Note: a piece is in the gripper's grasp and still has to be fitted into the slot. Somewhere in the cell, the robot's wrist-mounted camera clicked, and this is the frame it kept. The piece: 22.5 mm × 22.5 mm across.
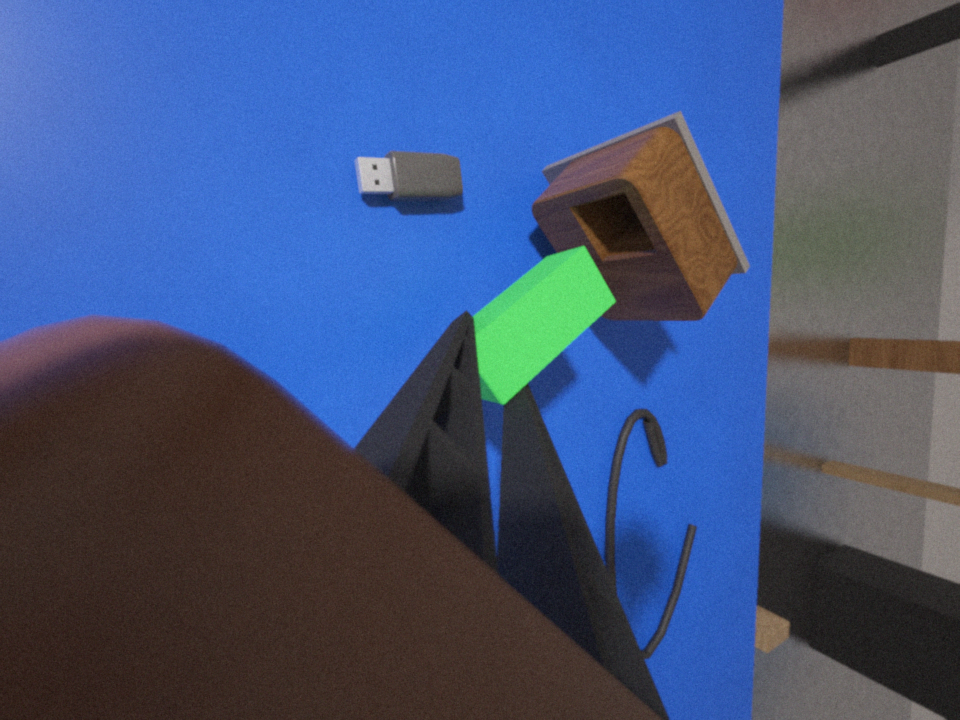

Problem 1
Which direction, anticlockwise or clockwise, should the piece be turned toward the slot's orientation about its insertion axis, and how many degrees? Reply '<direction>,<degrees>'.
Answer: clockwise,6
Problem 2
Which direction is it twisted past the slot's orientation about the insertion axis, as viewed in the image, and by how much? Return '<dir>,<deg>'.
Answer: counterclockwise,6
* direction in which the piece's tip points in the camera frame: [0.71, -0.61, 0.34]
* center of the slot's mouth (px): [612, 229]
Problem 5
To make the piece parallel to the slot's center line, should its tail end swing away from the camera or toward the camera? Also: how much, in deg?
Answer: 0°
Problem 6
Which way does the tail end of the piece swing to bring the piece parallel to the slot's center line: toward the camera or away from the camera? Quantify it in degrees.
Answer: 0°
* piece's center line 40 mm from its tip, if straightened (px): [515, 357]
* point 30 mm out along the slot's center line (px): [568, 283]
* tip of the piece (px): [580, 277]
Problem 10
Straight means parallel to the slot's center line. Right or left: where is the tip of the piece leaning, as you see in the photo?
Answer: right
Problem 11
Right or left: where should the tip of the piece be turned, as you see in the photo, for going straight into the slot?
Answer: left
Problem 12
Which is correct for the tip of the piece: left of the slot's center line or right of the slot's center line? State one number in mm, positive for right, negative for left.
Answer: 2.0
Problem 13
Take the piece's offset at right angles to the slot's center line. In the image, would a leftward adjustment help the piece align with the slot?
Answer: Yes
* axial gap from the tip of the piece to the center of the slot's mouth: 24.9 mm
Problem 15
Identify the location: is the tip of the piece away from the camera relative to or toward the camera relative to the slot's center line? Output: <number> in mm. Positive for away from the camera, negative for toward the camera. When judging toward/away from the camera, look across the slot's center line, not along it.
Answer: 0.1
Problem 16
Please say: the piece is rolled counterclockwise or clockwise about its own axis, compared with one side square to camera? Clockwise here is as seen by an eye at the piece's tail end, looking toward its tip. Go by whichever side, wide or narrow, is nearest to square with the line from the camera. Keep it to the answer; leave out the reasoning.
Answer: clockwise
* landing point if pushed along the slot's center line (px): [616, 233]
